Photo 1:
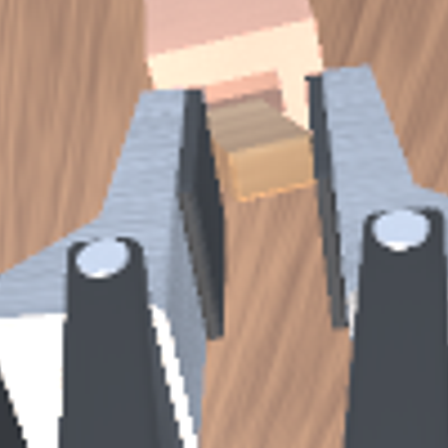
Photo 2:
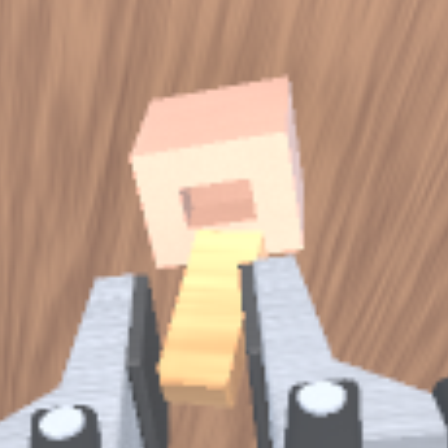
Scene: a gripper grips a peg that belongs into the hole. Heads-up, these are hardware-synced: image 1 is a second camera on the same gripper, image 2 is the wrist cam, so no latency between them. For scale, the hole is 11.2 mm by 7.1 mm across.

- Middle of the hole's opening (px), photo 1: (243,99)
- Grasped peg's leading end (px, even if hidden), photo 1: (228,126)
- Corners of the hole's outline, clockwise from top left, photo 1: (200,86), (277,69), (285,111), (211,128)
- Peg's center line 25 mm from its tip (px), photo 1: (270,164)
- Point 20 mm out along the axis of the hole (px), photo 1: (257,173)
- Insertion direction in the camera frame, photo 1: [-0.04, -0.54, 0.84]
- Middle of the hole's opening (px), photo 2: (218,204)
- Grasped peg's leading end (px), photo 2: (233,241)
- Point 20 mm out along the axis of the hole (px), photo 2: (207,268)
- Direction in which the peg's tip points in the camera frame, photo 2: [0.25, -0.81, 0.53]
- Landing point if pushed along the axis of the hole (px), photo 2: (236,211)
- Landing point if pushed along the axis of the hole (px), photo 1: (222,92)

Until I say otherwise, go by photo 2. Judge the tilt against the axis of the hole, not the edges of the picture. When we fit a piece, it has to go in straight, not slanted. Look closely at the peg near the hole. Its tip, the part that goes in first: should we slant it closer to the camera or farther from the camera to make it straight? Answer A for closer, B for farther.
B

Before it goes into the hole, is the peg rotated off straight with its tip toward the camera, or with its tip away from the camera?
It's rotated with its tip toward the camera.

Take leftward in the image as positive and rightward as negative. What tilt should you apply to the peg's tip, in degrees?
5°

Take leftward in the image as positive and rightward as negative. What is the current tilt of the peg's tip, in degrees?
-5°

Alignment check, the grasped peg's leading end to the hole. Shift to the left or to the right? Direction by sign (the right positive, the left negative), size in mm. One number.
-3.1

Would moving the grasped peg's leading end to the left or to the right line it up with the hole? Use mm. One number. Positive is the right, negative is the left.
-3.1

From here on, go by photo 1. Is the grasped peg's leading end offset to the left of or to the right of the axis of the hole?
Left

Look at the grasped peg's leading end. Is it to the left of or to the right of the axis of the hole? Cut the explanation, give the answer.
Left

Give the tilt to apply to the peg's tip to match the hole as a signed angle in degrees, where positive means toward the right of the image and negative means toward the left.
+10°

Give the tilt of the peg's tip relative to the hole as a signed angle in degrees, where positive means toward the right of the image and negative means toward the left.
-10°
